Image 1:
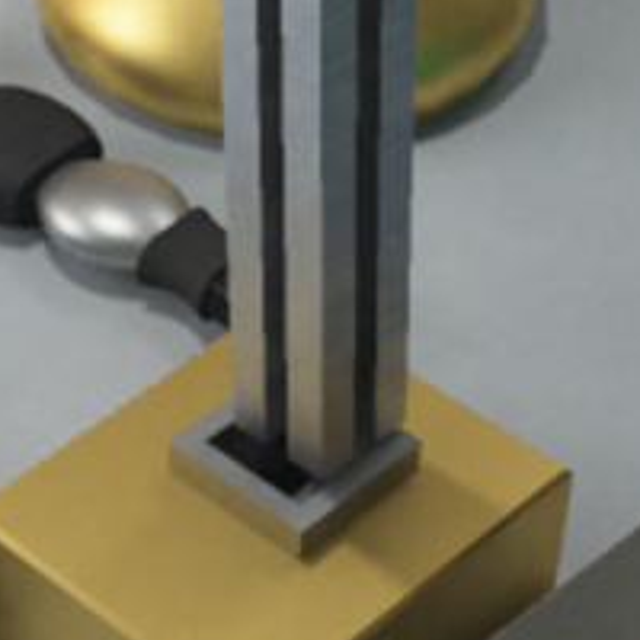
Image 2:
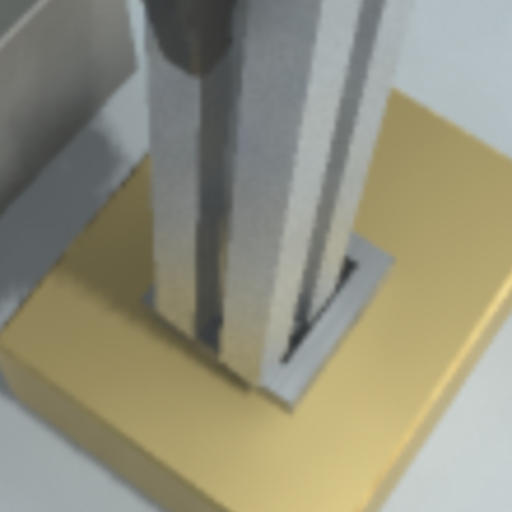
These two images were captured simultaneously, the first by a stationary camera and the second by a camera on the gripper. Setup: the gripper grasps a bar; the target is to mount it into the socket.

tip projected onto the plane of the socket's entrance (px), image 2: (246, 303)
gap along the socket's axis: 0.9 mm
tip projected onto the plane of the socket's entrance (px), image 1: (319, 426)
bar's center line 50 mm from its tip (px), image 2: (260, 178)
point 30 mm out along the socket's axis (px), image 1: (303, 302)
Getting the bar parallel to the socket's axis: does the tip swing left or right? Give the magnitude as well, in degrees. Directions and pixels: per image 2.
right, 3 deg
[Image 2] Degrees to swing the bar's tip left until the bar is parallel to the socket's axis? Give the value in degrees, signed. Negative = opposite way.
-3
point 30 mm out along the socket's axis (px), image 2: (267, 201)
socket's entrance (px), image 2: (268, 278)
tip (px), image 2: (246, 301)
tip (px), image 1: (319, 422)
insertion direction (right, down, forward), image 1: [0.02, 0.74, 0.68]
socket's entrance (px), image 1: (294, 441)
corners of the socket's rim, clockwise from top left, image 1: (204, 441), (290, 380), (385, 441), (299, 505)
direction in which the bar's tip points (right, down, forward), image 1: [0.07, 0.77, 0.64]
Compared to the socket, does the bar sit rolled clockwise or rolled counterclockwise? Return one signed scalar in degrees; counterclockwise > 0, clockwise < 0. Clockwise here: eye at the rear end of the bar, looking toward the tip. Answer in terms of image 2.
-2
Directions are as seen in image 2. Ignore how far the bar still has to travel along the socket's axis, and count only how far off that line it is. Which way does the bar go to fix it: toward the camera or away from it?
Away from the camera, 4.1 mm.
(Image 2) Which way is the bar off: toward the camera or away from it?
Toward the camera, 4.1 mm.
